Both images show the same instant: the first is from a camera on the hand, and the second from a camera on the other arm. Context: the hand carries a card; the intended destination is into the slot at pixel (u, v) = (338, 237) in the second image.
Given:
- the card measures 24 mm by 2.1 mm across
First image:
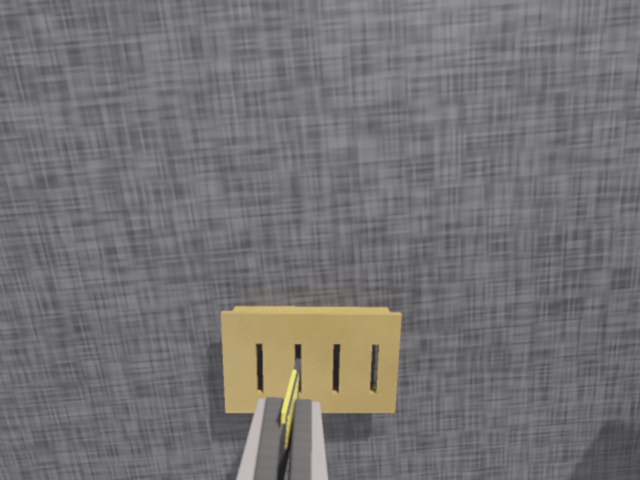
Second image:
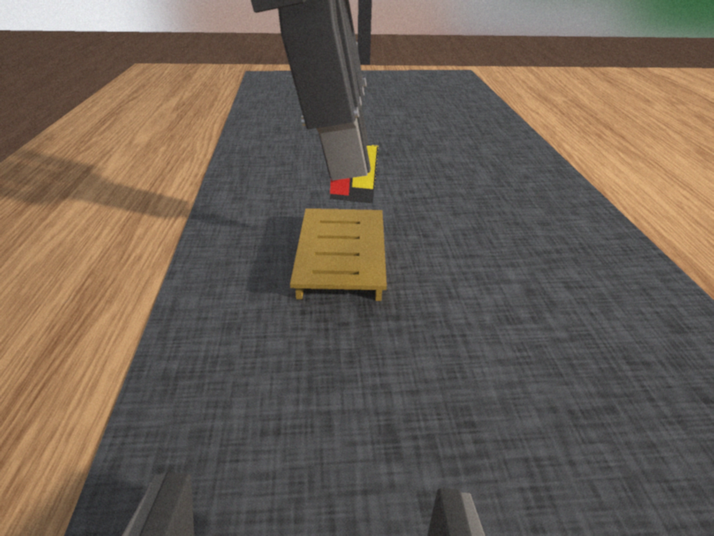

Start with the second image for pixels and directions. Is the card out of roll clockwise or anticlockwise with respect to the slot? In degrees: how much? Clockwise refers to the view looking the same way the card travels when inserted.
Clockwise, 4 degrees
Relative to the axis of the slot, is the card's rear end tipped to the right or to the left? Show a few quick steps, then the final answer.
Leading end at (351, 200)
10 mm back along its center line: (352, 183)
If it were straight, that would be at (351, 184)
The difference has a component of 1.0 px to the right
At about 1.84 px/mm, that's 1.0 / 1.84 = 0.5 mm
Its rear end leans asin(0.5 / 10) = 3° that way, so its leading end points to the left
Answer: Right
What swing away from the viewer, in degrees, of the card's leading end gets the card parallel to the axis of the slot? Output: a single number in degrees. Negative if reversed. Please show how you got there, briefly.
If it were straight, the card would be seen about 62° from end-on
It's seen about 66° from end-on
Its rear end leans 66 - 62 = 4° away from the viewer, so its leading end points toward the viewer
Answer: 4
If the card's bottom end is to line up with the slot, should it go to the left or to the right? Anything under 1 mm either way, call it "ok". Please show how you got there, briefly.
Leading end at (351, 200), slot at (338, 237)
Gap along the axis ≈ 24.5 mm
Pushed straight in, it lands at (351, 237)
Its miss has a component of 12.8 px to the right
Scale that way ≈ 1.71 px/mm
Offset = 12.8 / 1.71 = 7.5 mm
Answer: Left
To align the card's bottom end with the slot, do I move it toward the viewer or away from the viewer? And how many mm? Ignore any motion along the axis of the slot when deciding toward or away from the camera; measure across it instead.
Away, 0.7 mm
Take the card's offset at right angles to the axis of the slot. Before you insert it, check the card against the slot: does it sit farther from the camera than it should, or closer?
Closer
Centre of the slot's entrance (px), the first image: (298, 369)
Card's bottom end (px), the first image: (296, 387)
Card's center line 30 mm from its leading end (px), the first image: (283, 444)
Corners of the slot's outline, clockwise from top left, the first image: (294, 343), (301, 343), (301, 393), (294, 393)
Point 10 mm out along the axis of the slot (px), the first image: (296, 382)
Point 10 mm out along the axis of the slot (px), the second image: (338, 222)
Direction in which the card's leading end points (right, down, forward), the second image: [-0.07, 0.85, 0.51]
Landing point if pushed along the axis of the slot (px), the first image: (299, 354)
